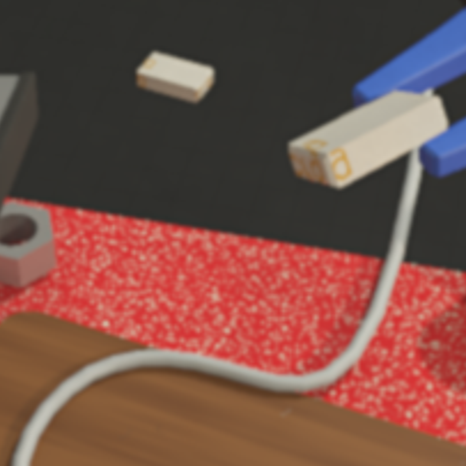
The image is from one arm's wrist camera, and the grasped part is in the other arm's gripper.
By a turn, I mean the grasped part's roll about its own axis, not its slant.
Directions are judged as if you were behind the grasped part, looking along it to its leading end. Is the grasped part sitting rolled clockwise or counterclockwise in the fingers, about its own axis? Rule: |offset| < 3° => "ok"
clockwise

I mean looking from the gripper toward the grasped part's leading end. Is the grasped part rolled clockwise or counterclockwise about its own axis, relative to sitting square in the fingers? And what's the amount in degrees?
clockwise, 28.6°
